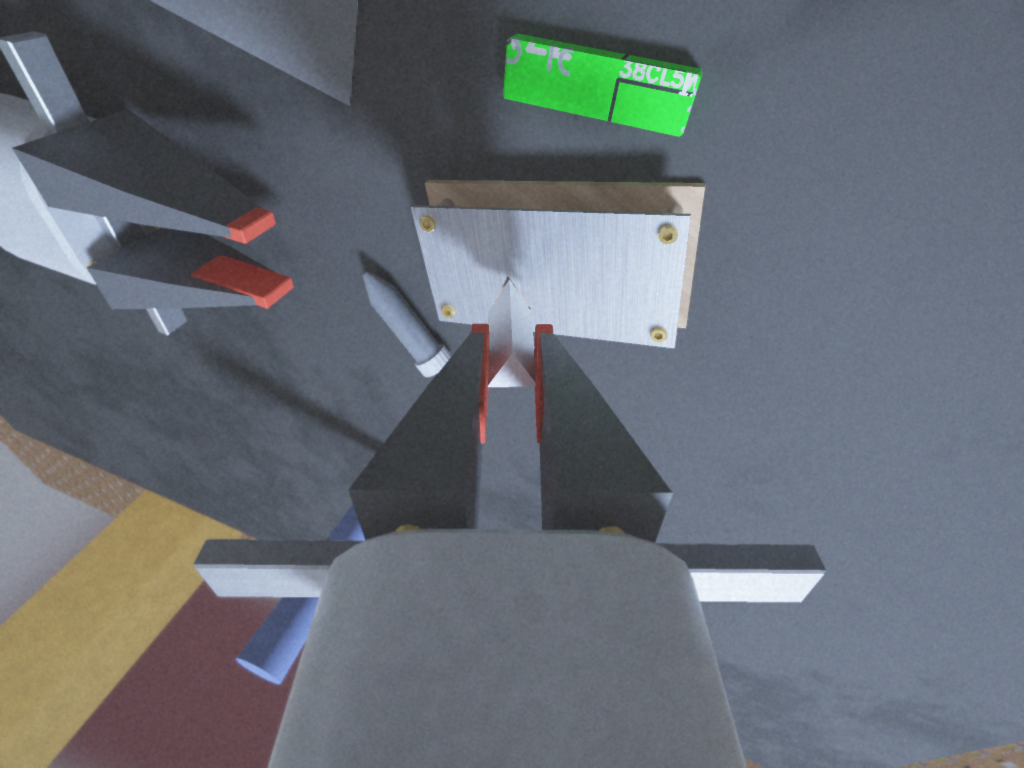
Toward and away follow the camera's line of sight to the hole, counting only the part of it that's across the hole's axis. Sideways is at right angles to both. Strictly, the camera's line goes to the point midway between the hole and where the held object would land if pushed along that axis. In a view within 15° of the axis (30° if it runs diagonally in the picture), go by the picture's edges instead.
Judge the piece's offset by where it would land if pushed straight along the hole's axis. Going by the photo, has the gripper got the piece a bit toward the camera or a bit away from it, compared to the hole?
A bit toward the camera, 8.0 mm.
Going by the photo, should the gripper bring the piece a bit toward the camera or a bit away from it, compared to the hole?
A bit away from the camera, 8.0 mm.
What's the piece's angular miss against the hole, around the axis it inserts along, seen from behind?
7 degrees clockwise
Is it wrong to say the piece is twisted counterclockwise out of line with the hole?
Yes
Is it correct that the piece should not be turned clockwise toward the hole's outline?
Yes
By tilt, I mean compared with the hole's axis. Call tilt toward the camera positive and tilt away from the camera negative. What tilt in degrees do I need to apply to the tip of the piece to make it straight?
+11°
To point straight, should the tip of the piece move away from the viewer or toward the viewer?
toward
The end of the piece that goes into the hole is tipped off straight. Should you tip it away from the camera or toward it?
toward
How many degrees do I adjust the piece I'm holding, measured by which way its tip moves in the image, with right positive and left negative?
19°
